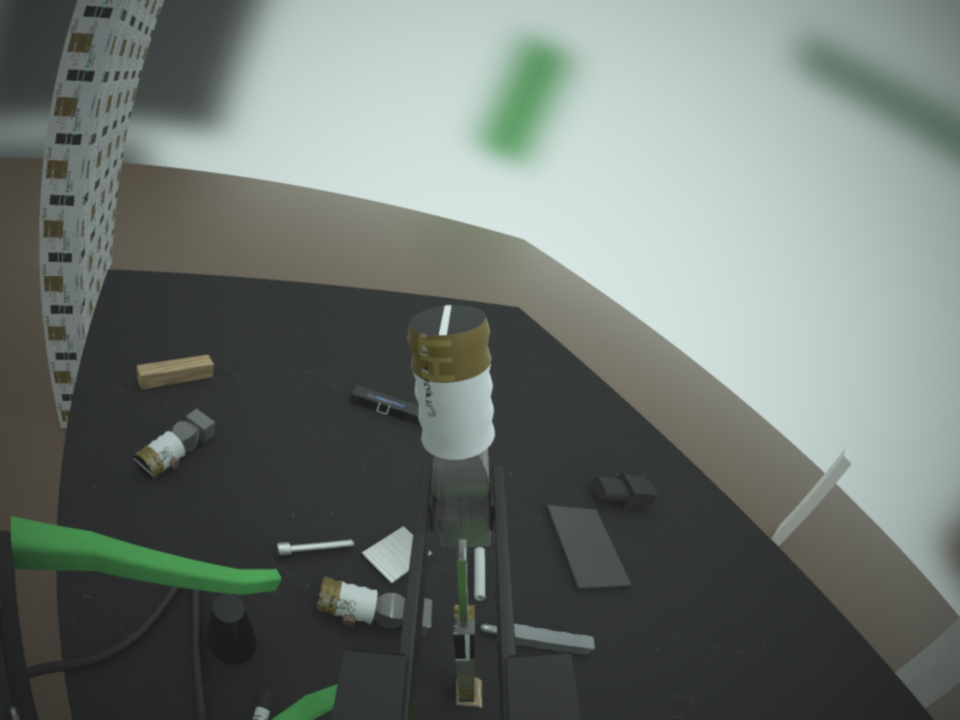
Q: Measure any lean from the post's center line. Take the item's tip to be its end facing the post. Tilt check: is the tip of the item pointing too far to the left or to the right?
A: right
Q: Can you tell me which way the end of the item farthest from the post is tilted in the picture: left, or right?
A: Left
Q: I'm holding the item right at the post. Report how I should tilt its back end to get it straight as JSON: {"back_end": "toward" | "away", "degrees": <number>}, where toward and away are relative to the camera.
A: {"back_end": "toward", "degrees": 2.9}
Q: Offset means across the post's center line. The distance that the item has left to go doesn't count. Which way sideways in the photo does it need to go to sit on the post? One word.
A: left
